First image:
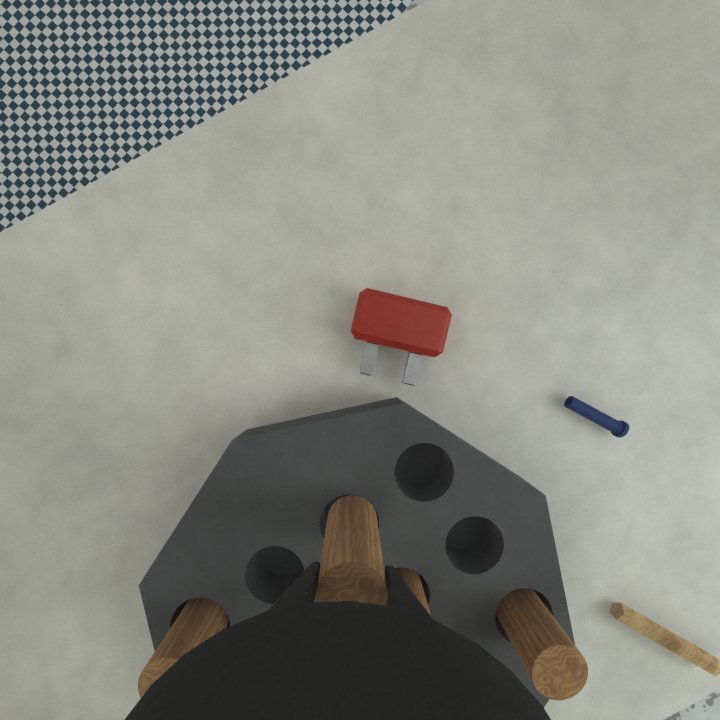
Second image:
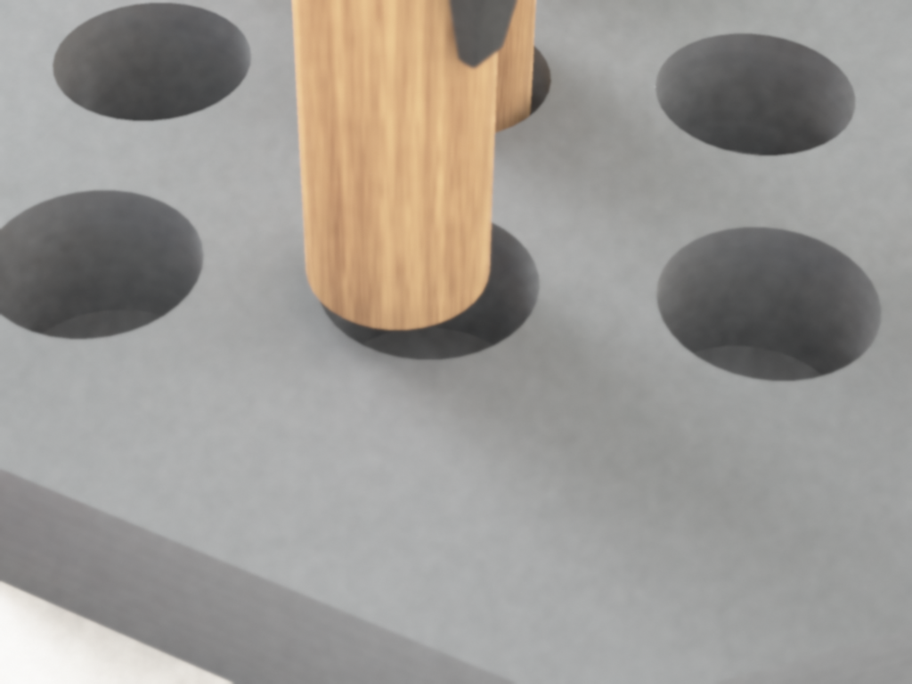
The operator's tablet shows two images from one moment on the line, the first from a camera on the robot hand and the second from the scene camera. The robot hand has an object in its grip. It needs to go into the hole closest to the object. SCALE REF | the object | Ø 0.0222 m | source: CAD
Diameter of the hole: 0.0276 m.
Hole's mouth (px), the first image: (349, 523)
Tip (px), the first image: (352, 519)
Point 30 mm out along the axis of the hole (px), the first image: (348, 561)
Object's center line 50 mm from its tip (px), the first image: (351, 594)
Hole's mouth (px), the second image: (428, 281)
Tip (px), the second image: (397, 265)
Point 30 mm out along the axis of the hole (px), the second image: (429, 87)
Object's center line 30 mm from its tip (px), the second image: (396, 65)
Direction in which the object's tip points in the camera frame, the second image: [-0.02, 0.71, 0.70]
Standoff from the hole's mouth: 5.0 mm
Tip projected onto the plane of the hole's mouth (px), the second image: (398, 295)
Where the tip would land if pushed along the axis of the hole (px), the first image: (352, 514)
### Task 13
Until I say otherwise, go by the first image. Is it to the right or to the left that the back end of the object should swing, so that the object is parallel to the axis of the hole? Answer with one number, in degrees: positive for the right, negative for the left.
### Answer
0
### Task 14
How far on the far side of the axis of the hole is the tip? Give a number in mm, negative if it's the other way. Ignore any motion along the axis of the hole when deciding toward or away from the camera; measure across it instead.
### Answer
-4.4
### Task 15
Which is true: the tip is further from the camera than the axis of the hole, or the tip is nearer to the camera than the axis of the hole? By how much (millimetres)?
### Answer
Nearer, 4.4 mm
